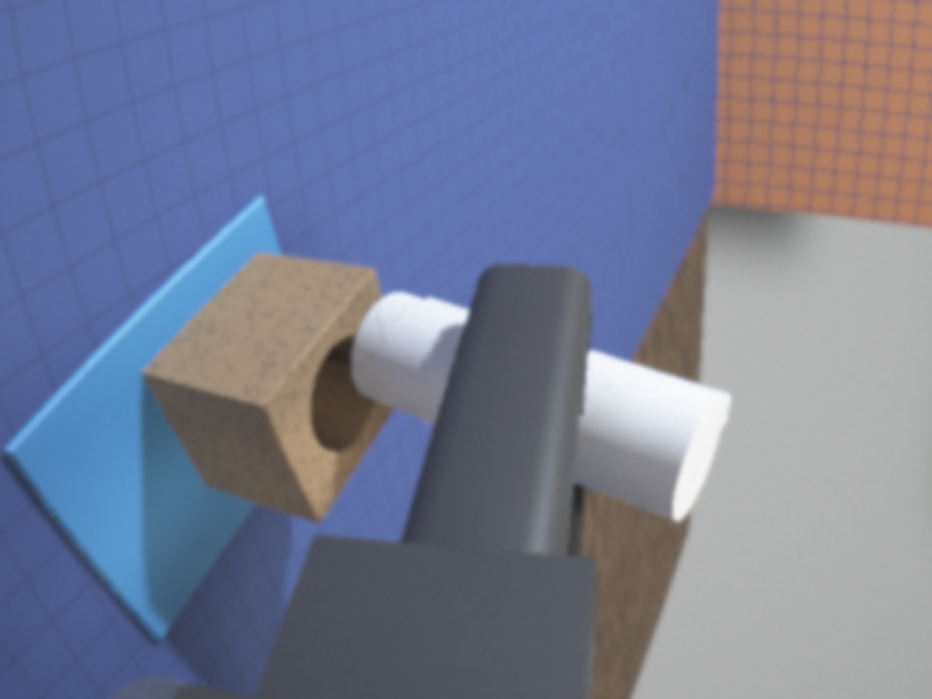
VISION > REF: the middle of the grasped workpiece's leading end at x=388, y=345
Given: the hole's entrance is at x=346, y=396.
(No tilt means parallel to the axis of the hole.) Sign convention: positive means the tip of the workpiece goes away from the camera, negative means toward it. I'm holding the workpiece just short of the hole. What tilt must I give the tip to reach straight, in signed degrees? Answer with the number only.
-4.7

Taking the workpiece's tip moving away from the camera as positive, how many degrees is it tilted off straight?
4.7°

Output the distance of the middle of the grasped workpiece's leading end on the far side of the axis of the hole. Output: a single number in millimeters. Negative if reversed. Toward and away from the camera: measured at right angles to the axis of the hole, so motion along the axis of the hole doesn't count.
7.0

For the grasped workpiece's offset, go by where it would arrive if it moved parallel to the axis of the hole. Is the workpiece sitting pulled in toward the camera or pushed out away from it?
Pushed out away from the camera, 7.0 mm.

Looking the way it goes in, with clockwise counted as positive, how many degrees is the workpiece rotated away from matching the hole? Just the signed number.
+4.7

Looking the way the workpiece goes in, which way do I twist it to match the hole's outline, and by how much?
Counterclockwise, 4.7°

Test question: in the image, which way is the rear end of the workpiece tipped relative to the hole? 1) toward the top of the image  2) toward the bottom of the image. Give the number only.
2

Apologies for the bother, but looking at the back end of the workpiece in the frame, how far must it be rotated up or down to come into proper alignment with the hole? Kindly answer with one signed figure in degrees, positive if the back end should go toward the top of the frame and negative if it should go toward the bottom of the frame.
+9.1°
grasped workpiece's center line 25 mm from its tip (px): x=493, y=385
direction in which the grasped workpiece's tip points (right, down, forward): [-0.88, -0.26, 0.40]
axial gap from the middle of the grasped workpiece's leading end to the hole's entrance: 3.0 mm
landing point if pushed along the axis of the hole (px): x=375, y=343
